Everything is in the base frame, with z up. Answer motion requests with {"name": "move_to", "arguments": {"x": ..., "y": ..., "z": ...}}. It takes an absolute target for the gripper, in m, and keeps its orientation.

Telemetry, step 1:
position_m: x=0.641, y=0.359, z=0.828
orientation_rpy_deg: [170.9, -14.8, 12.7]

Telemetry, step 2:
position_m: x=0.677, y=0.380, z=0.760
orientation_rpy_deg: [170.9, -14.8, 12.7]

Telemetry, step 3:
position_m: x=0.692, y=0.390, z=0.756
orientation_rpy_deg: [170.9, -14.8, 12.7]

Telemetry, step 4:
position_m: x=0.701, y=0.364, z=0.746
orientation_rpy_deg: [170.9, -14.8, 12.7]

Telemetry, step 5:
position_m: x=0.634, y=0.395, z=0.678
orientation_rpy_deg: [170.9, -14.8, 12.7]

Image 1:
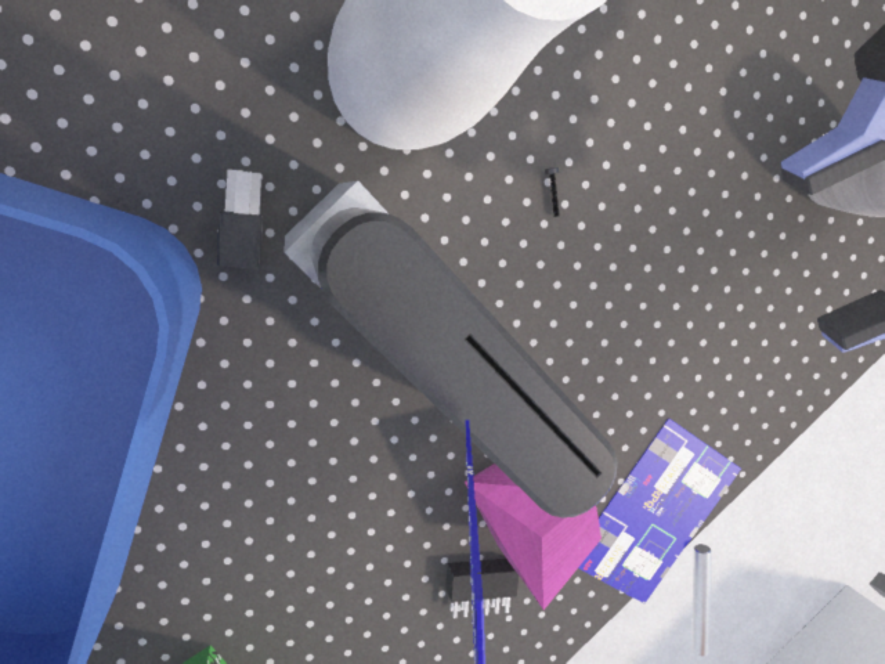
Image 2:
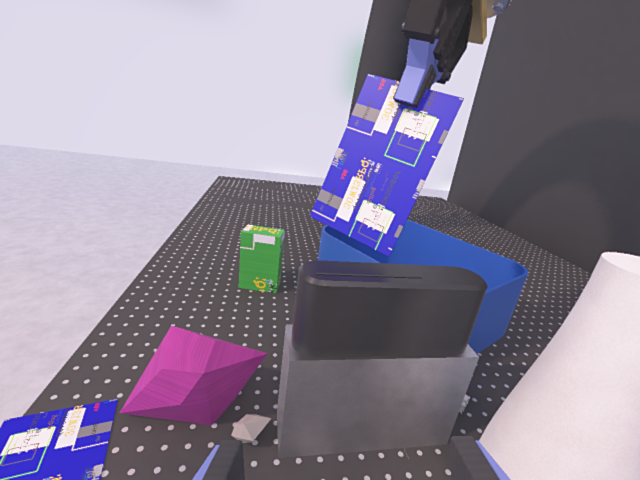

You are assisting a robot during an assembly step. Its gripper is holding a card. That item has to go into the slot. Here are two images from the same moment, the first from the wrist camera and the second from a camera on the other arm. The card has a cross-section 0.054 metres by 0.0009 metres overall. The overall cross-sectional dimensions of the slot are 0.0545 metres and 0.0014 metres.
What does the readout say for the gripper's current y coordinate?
0.395

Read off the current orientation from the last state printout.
[170.9, -14.8, 12.7]

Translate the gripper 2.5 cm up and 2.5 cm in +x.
{"name": "move_to", "arguments": {"x": 0.659, "y": 0.395, "z": 0.703}}

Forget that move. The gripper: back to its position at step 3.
{"name": "move_to", "arguments": {"x": 0.692, "y": 0.390, "z": 0.756}}

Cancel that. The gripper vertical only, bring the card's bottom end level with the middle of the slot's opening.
{"name": "move_to", "arguments": {"x": 0.634, "y": 0.395, "z": 0.669}}
